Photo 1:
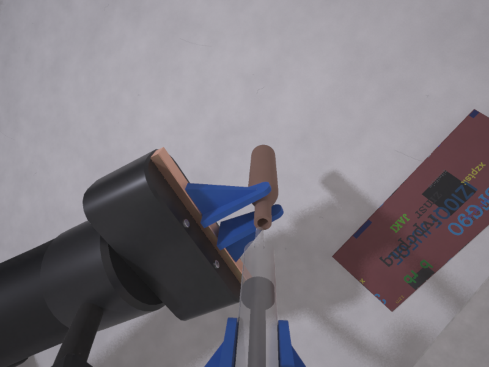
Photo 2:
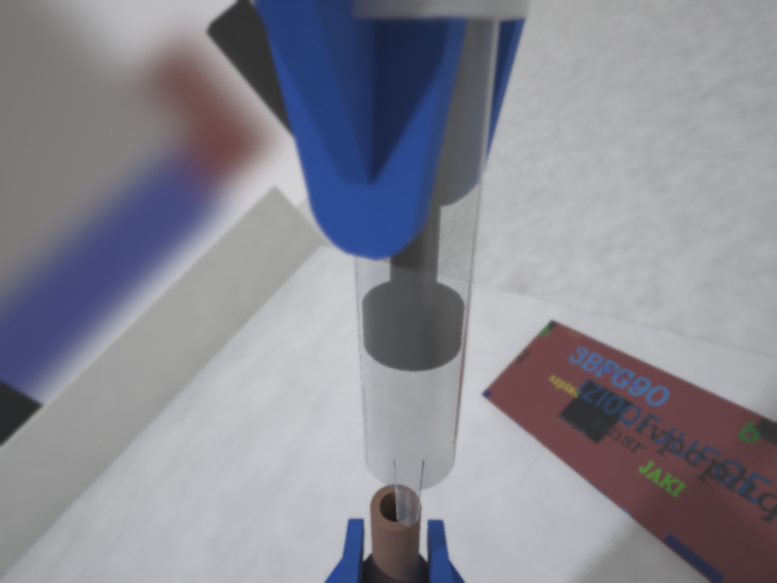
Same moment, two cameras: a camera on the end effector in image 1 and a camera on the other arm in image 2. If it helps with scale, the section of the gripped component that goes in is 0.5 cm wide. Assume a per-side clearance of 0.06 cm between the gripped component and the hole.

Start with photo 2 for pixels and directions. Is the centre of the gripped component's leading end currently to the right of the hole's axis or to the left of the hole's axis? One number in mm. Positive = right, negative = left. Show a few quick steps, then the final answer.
Tip at [407, 515], hole at [395, 506]
Gap along the axis ≈ 1.7 mm
Pushed straight in, it lands at [407, 521]
Its miss has a component of 12.1 px right
Scale that way ≈ 5.35 px/mm
Offset = 12.1 / 5.35 = 2.3 mm
=> 2.3

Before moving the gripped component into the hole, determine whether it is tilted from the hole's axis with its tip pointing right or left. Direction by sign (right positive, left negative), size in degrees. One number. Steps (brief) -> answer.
Tip at [407, 515]
50 mm back along its center line: [413, 271]
If it were straight, that would be at [413, 271]
The difference has a component of 0.0 px right
At about 7.93 px/mm, that's 0.0 / 7.93 = 0.0 mm
Its back end leans asin(0.0 / 50) = 0° that way
=> 0

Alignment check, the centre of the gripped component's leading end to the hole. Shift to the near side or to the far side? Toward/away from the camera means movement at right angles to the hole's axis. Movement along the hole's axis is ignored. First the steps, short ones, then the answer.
Photo 2: tip at [407, 515], hole at [395, 506]
Photo 1: tip at [259, 229], hole at [262, 223]
Let g be the gap along the axis, d the offset away from photo 2's camera, and s the offset to the right in photo 2
s ≈ 2.3 mm
In photo 2 it looks -1.5 mm out along the axis: 0.56 g + 0.83 d - 0.02 s = -1.5
In photo 1 it looks 3.7 mm out along the axis: 0.6 g - 0.34 d + 0.73 s = 3.7
Solving: g = 1.7 mm, d = -2.9 mm
=> Far side
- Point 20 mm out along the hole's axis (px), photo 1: [262, 248]
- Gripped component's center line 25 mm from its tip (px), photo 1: [259, 263]
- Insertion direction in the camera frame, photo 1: [0.06, -0.48, 0.88]
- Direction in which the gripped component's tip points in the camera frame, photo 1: [0.06, -0.48, 0.88]
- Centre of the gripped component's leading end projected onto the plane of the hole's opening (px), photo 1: [259, 227]

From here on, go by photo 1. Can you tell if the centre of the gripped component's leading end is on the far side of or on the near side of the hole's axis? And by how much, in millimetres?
Far side, 3.3 mm
